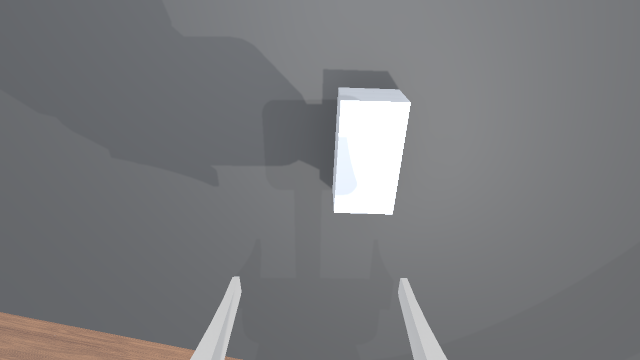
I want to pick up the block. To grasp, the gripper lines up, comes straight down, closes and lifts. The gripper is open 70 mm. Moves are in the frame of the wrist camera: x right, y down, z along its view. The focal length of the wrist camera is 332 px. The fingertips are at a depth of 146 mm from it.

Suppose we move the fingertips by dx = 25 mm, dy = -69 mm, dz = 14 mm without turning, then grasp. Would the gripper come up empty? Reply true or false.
false

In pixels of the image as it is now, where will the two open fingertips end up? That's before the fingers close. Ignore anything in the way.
[298, 132] and [443, 133]

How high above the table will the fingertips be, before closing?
19 mm

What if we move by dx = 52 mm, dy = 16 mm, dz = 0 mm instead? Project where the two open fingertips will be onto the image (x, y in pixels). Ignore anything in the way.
[357, 320] and [516, 321]
